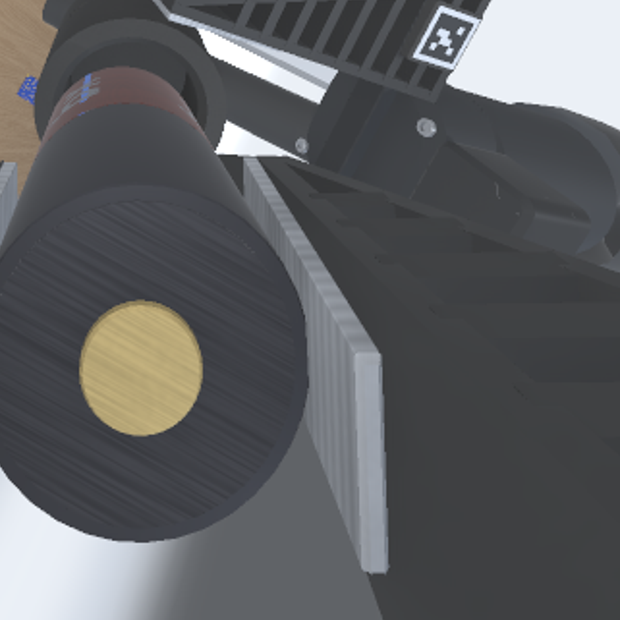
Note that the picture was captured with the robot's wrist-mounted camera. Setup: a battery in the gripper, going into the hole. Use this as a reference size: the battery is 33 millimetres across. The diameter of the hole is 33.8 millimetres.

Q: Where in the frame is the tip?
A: (121, 142)

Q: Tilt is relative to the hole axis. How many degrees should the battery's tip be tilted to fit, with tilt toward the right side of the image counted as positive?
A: 2°

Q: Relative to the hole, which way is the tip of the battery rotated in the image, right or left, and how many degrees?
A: Left, 2 degrees

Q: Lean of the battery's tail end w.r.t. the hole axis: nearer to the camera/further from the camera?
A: Nearer

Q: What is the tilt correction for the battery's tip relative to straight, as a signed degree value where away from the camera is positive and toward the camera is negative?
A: -12°

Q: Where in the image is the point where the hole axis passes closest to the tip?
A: (130, 138)

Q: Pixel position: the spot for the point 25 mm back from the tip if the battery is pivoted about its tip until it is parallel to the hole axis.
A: (122, 224)

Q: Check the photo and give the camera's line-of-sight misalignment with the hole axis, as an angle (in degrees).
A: 28

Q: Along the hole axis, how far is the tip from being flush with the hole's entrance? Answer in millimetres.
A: 12.1 mm

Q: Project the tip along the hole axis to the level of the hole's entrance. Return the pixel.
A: (121, 115)

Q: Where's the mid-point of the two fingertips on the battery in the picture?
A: (131, 213)

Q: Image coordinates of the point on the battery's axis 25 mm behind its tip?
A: (126, 193)

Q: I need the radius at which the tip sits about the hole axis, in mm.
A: 2.2
